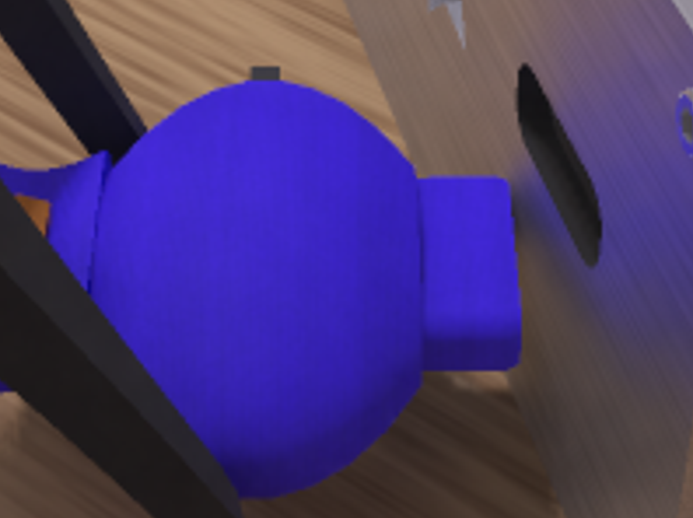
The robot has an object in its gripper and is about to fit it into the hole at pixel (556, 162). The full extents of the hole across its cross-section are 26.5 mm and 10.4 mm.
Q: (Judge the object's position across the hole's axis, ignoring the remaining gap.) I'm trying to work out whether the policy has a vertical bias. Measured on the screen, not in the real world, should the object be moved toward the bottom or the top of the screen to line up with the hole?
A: Top

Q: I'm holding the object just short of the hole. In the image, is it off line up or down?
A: down

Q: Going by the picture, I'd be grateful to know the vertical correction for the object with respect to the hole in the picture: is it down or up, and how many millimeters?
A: Up, 10.4 mm

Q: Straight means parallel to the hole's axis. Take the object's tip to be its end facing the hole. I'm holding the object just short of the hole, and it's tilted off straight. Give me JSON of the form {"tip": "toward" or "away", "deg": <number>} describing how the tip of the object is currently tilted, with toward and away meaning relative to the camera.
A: {"tip": "toward", "deg": 10}

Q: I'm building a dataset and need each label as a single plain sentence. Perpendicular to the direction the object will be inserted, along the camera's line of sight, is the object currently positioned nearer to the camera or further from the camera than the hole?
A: It is positioned further from the camera.

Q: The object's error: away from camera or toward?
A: Away from the camera.

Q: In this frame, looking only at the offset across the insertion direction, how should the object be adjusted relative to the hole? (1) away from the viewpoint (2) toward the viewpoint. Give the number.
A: 2

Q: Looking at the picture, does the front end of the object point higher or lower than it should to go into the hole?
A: lower

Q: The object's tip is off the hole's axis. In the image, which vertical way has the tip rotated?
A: Down
